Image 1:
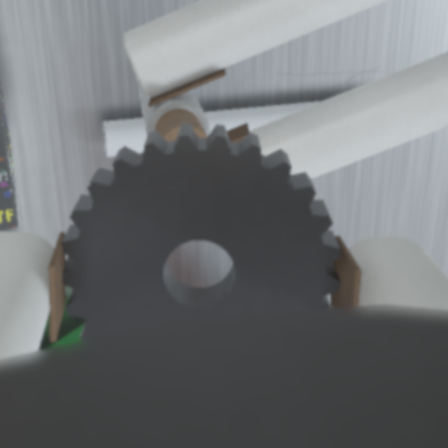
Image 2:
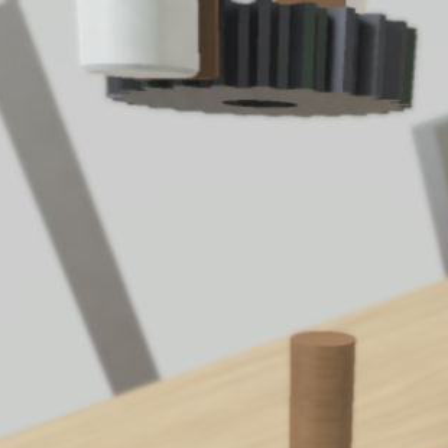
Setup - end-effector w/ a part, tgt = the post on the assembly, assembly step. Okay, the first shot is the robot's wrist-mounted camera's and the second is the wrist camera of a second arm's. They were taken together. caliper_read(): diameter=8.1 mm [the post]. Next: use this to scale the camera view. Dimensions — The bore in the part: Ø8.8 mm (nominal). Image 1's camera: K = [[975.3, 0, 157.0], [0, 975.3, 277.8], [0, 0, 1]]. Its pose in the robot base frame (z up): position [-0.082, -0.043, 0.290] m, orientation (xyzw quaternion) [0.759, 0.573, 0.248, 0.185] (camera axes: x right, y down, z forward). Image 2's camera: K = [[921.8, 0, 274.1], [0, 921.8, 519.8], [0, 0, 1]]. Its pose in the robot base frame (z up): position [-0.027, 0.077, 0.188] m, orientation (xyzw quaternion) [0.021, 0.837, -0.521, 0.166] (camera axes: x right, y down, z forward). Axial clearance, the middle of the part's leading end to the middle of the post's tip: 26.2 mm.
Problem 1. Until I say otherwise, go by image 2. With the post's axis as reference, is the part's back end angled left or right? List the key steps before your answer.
Leading end at [259, 104]
10 mm back along its center line: [262, 5]
If it were straight, that would be at [259, 3]
The difference has a component of 2.6 px right
At about 9.09 px/mm, that's 2.6 / 9.09 = 0.3 mm
Its back end leans asin(0.3 / 10) = 2° that way, so its leading end points left
Final answer: right
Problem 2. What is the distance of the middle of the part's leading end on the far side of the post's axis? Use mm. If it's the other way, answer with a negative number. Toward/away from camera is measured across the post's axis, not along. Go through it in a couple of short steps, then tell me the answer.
Image 2: leading end at [259, 104], post at [322, 338]
Image 1: leading end at [199, 255], post at [185, 152]
Let g be the gap along the axis, d the offset away from image 2's camera, and s the offset to the right in image 2
s ≈ -7.7 mm
In image 2 it looks 26.1 mm out along the axis: 0.97 g + 0.23 d + 0.01 s = 26.1
In image 1 it looks -2.7 mm across the axis (right is positive): -1.0 d - 0.04 s = -2.7
Solving: g = 26.3 mm, d = 3.0 mm
Final answer: 3.0
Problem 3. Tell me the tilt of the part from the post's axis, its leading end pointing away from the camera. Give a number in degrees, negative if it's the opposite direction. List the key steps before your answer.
If it were straight, the part would be seen about 90° from end-on
It's seen about 95° from end-on
Its back end leans 95 - 90 = 5° away from the camera, so its leading end points towards the camera
Final answer: -5
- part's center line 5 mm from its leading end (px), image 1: [199, 268]
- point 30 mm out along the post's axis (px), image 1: [202, 201]
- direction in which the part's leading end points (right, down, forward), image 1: [0.05, -0.33, 0.94]
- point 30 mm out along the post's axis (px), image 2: [328, 65]
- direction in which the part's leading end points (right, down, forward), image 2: [-0.03, 0.94, 0.33]
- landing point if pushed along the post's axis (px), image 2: [261, 332]
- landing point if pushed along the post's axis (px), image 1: [185, 205]
